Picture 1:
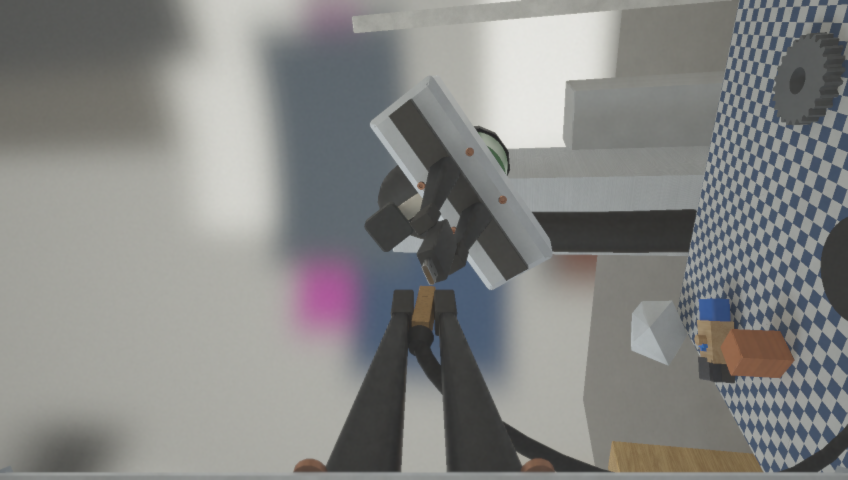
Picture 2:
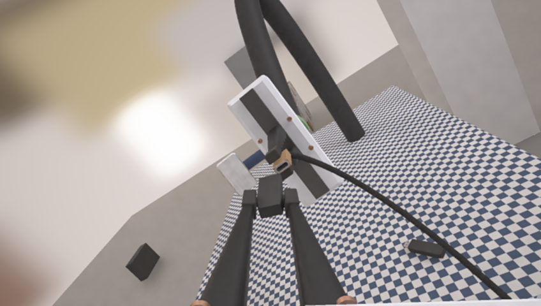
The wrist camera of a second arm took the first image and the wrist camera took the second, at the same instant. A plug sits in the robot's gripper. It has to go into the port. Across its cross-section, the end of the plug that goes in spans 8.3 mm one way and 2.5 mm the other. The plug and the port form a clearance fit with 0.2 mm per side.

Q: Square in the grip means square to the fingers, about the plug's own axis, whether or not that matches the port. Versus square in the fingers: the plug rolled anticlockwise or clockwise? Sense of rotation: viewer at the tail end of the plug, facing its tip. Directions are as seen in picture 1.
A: anticlockwise
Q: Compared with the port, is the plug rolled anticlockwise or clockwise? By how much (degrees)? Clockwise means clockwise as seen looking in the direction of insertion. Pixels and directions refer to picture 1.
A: 23 degrees clockwise
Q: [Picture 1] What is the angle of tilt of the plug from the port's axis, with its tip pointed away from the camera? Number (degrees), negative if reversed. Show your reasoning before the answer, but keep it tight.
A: Tip at [428, 275]
30 mm back along its center line: [441, 242]
If it were straight, that would be at [434, 244]
The difference has a component of 2.9 px nearer to the camera
At about 2.25 px/mm, that's 2.9 / 2.25 = 1.3 mm
Its tail end leans asin(1.3 / 30) = 2° that way, so its tip points further from the camera
So: 2
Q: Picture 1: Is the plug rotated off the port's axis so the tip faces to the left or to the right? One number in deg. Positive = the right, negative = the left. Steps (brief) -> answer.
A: Tip at [428, 275]
30 mm back along its center line: [441, 242]
If it were straight, that would be at [434, 244]
The difference has a component of 6.1 px to the right
At about 2.41 px/mm, that's 6.1 / 2.41 = 2.5 mm
Its tail end leans asin(2.5 / 30) = 5° that way, so its tip points to the left
So: -5
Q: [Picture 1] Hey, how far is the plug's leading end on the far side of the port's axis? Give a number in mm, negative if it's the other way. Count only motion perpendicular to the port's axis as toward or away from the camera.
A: -9.1
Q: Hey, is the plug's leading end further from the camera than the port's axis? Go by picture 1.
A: no
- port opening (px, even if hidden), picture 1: [427, 299]
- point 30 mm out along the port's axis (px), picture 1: [434, 265]
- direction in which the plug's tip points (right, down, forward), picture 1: [-0.19, 0.37, -0.91]
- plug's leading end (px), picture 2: [270, 175]
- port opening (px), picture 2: [282, 166]
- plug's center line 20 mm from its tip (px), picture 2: [270, 190]
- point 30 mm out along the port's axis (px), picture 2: [282, 184]
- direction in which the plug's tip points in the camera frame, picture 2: [0.01, -0.35, 0.94]
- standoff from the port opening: 1.1 mm
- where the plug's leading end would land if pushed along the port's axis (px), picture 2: [270, 175]
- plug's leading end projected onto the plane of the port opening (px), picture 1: [427, 276]
